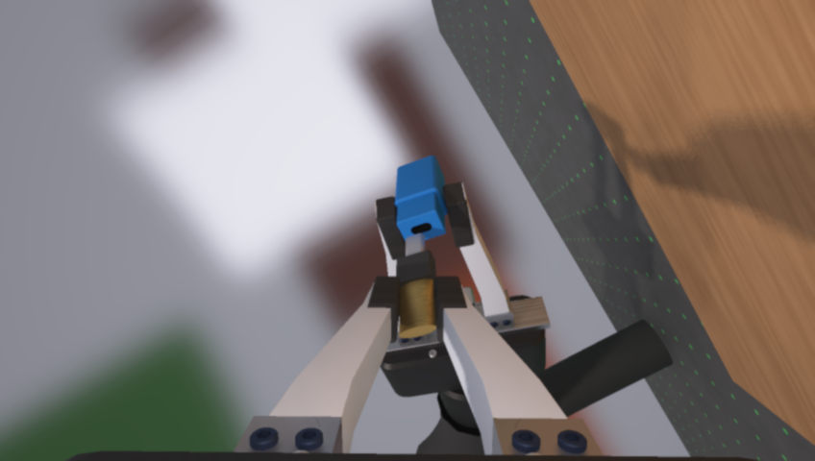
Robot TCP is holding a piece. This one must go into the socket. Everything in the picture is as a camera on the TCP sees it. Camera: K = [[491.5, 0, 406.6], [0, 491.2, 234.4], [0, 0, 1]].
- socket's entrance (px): (421, 228)

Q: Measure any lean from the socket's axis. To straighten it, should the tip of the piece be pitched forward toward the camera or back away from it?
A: The tip should be pitched back away from the camera.

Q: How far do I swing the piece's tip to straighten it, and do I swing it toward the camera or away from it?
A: 3°, away from the camera
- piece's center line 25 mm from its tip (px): (416, 278)
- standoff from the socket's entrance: 5.6 mm

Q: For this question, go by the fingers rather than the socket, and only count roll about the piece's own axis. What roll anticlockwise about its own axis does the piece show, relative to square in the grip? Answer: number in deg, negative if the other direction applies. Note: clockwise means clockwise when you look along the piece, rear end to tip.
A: +21
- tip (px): (415, 237)
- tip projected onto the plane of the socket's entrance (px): (415, 230)
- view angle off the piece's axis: 40 deg
